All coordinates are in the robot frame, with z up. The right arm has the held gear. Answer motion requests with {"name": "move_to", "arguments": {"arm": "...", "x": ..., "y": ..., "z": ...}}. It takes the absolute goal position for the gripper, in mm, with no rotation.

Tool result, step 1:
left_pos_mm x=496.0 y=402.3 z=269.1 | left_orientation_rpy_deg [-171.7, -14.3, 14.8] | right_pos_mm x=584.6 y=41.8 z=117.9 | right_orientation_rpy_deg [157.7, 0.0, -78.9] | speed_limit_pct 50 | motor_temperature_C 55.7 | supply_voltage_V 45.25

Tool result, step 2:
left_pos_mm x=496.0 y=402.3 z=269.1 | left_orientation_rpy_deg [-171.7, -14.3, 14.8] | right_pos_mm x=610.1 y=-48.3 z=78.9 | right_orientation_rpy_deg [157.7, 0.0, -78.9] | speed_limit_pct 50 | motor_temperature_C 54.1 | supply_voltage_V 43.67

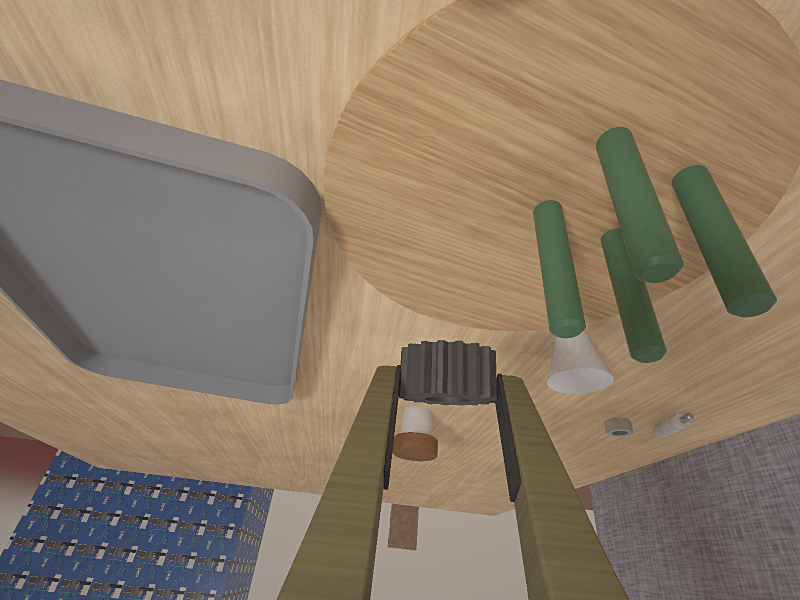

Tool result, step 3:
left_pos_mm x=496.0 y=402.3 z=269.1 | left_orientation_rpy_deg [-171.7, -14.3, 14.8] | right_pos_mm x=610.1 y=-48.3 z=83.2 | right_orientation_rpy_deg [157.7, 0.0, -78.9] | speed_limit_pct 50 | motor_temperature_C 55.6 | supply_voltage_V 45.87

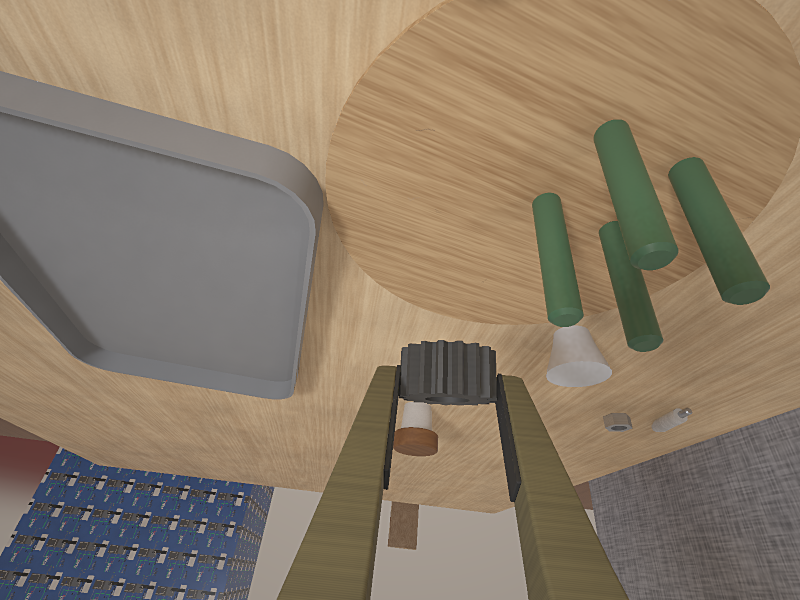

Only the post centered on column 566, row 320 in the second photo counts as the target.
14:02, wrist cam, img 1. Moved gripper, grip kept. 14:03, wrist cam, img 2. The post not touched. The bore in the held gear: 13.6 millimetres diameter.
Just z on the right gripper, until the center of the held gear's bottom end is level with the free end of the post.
{"name": "move_to", "arguments": {"arm": "right", "x": 610.1, "y": -48.3, "z": 68.8}}
